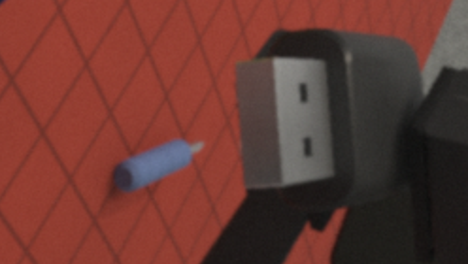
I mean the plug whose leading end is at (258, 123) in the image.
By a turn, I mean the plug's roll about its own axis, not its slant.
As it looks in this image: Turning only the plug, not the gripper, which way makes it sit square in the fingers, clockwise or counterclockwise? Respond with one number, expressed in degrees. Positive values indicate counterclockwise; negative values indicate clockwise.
-17
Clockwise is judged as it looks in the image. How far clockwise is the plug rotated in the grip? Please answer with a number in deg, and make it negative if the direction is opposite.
-17
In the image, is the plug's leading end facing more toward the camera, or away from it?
toward
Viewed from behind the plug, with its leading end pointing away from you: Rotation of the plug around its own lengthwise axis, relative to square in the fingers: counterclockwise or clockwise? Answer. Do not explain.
clockwise
